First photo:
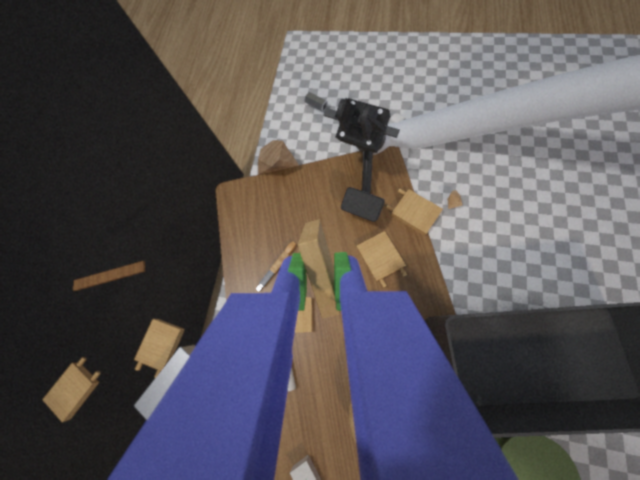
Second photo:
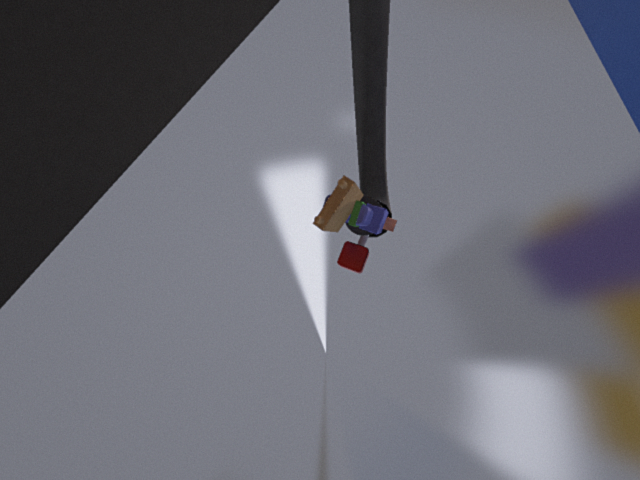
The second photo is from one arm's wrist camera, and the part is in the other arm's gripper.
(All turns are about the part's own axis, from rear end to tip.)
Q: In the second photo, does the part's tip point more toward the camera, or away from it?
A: Toward

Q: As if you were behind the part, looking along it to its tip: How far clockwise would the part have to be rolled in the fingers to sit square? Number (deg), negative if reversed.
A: 15.5

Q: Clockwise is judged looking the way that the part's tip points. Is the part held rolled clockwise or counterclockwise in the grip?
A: Counterclockwise

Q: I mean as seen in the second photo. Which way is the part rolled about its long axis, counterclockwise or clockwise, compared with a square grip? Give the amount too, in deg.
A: Clockwise, 15.5°

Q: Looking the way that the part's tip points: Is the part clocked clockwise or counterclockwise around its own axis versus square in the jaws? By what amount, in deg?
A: Counterclockwise, 15.5°
